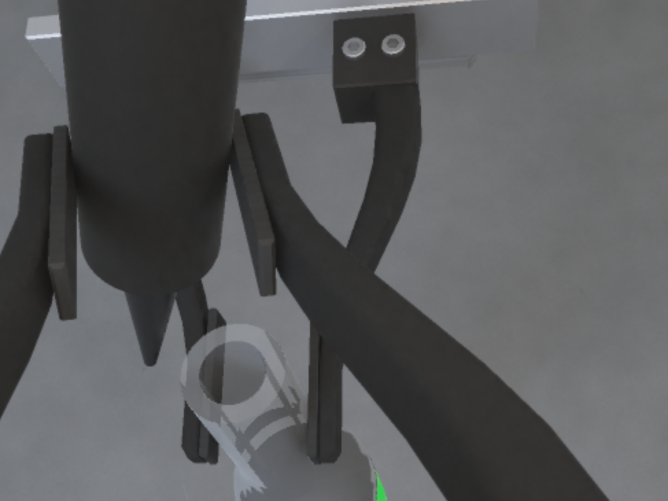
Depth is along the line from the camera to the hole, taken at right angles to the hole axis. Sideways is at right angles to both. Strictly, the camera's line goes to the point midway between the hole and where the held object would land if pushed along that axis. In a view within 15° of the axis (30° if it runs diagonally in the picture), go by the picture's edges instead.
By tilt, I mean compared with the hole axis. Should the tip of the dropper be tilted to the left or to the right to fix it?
The tip should be tilted to the right.
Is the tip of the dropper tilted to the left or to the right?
The tip is tilted to the left.
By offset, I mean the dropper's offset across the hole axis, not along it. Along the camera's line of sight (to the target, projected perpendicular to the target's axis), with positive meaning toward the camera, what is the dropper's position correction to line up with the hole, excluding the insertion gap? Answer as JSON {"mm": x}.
{"mm": 10.4}
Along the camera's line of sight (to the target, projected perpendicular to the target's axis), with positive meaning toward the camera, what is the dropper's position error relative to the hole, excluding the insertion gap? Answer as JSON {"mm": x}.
{"mm": -10.4}
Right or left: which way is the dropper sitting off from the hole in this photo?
left
